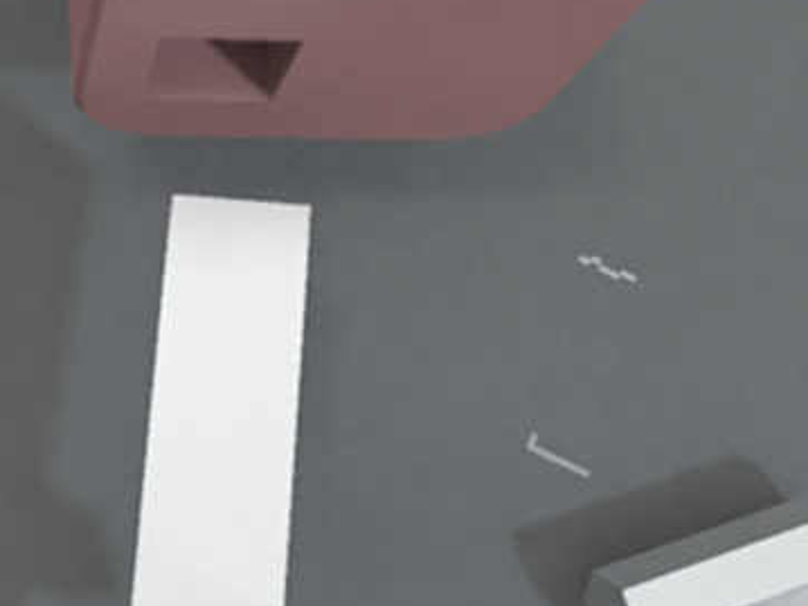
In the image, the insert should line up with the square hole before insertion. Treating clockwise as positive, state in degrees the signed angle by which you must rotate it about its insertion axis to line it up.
+10°
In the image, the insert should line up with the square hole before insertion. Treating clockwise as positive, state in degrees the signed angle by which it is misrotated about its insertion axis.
-10°
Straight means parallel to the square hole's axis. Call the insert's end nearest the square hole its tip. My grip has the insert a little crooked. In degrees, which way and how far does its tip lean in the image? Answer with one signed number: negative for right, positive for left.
-8°
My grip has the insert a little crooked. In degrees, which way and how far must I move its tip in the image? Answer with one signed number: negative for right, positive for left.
8°
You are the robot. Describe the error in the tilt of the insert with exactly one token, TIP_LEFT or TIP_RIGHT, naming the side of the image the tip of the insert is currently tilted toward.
TIP_RIGHT
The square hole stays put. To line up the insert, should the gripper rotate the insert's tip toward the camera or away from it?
Rotate the tip 4° toward the camera.
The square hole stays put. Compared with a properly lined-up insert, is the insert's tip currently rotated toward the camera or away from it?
The tip is rotated 4° away from the camera.
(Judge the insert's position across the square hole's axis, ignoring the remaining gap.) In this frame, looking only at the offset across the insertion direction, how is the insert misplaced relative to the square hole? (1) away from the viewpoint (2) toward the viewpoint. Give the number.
1
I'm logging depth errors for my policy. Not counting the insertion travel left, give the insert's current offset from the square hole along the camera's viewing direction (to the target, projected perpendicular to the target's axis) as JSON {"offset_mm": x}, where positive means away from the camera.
{"offset_mm": 8}
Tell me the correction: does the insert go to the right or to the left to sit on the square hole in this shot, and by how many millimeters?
To the left, 1 millimeter
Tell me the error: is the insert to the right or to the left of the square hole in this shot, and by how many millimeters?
To the right, 1 millimeter
